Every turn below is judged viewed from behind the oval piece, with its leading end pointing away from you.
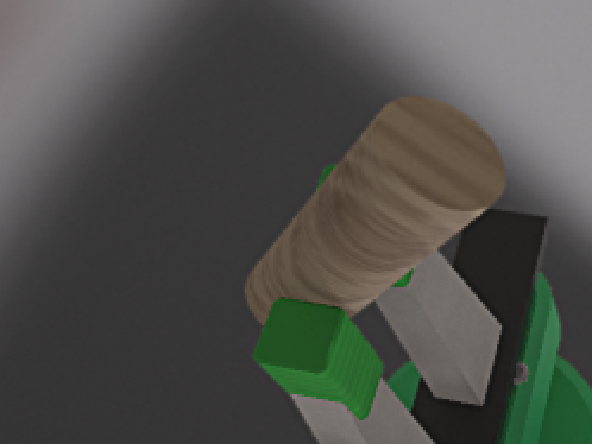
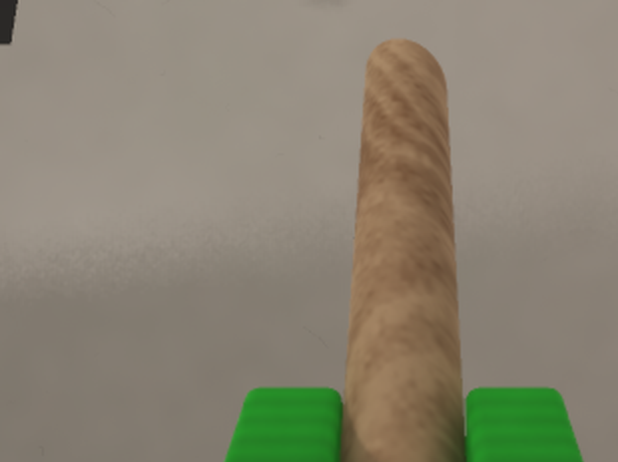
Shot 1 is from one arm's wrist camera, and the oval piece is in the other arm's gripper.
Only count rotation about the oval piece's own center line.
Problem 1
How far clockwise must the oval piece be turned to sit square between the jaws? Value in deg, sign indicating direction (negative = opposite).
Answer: 14
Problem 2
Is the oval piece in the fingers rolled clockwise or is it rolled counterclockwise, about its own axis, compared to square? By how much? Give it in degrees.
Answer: 14° counterclockwise
